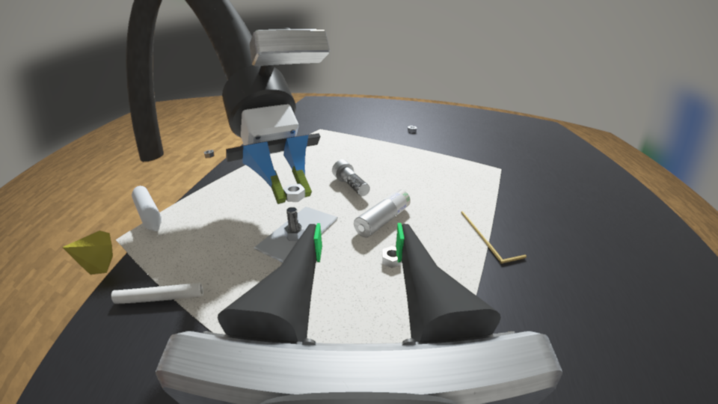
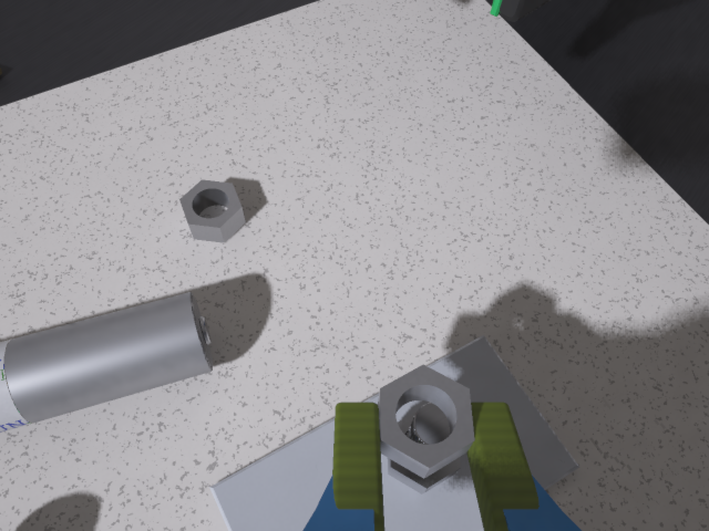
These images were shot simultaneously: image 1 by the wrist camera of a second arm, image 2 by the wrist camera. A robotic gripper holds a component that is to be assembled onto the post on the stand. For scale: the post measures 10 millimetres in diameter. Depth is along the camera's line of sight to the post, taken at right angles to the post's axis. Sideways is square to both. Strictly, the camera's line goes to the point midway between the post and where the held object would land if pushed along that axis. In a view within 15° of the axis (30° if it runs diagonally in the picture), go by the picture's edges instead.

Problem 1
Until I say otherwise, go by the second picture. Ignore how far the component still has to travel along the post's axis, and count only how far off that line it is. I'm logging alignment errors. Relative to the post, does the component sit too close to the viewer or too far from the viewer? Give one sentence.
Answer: It sits too close to the viewer.
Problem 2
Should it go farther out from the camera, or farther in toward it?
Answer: Farther out from the camera, 5.1 mm.
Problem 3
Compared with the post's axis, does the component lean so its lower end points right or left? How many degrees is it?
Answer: Right, 2°
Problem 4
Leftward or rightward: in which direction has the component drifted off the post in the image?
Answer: Leftward
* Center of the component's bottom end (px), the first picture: (294, 197)
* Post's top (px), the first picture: (291, 209)
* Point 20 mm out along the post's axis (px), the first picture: (289, 189)
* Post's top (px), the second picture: (437, 424)
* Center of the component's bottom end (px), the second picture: (421, 427)
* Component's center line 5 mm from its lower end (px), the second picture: (424, 419)
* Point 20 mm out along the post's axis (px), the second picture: (454, 393)
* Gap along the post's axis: 9.1 mm
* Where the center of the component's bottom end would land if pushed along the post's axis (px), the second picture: (415, 439)
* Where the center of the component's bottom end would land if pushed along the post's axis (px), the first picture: (295, 206)
